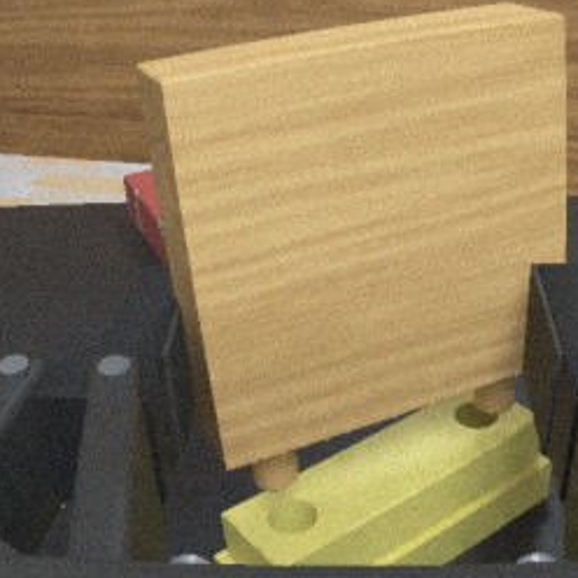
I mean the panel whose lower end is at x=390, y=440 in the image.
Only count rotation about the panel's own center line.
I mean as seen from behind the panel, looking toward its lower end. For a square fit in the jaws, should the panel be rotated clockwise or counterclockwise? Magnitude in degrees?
25° clockwise
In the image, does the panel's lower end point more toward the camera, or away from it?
away
